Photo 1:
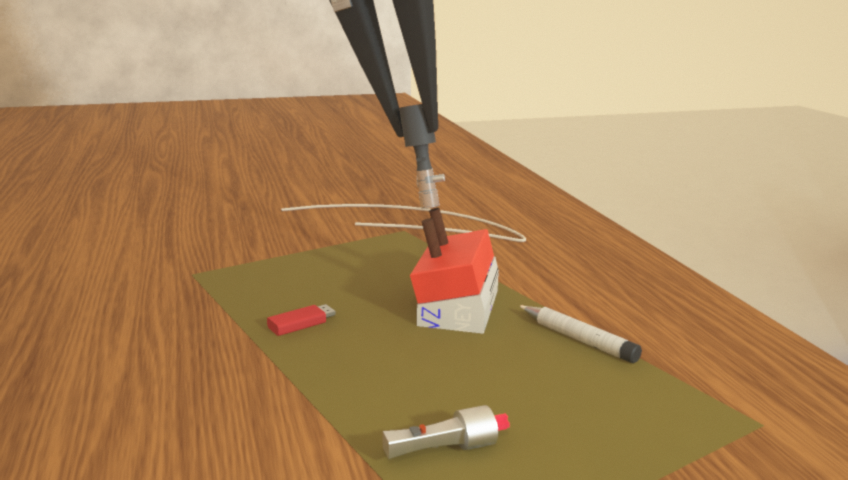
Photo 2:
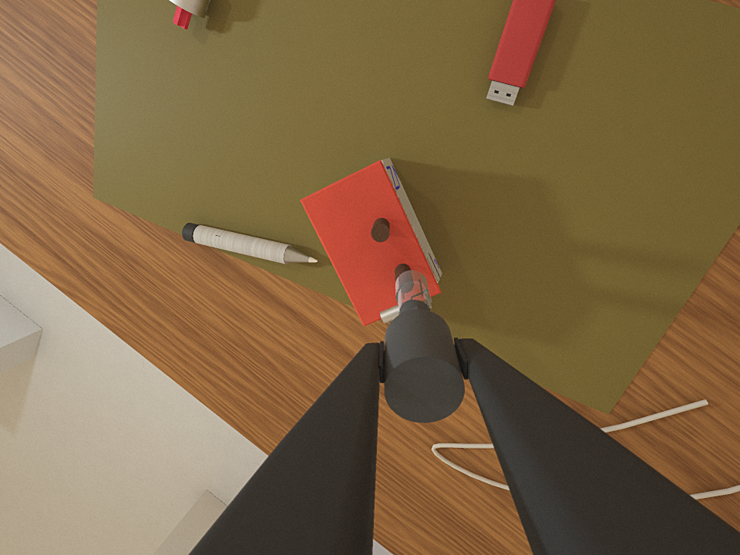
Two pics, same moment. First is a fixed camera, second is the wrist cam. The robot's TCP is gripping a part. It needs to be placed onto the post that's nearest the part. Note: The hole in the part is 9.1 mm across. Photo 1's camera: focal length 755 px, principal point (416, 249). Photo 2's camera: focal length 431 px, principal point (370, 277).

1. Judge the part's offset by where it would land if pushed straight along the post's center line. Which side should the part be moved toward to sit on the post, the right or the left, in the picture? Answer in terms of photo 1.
right

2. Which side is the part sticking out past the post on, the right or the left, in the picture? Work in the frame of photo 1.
left

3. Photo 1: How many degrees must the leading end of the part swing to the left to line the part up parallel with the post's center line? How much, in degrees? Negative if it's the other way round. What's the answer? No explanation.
-6

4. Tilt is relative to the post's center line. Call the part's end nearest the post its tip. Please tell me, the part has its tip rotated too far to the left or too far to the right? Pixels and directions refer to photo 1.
Too far to the left.

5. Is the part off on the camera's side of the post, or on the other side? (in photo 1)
the other side

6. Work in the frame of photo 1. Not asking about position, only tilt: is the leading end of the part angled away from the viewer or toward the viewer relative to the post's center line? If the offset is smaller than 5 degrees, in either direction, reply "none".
Toward

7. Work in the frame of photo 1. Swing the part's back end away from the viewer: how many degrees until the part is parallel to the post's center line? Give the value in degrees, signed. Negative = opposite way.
-7
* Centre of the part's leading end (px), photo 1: (430, 206)
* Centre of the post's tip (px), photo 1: (434, 209)
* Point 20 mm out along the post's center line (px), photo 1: (427, 184)
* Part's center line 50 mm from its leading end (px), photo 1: (420, 141)
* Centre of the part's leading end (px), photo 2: (411, 284)
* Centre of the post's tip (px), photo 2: (404, 284)
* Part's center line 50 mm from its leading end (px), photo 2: (418, 342)
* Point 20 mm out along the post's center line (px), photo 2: (406, 295)
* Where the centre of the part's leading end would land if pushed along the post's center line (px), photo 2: (411, 283)
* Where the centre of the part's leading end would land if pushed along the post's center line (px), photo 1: (430, 209)

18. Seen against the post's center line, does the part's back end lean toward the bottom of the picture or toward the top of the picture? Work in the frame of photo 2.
Down

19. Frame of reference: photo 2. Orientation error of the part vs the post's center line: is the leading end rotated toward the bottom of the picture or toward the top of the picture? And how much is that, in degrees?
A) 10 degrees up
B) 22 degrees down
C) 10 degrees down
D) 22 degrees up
A
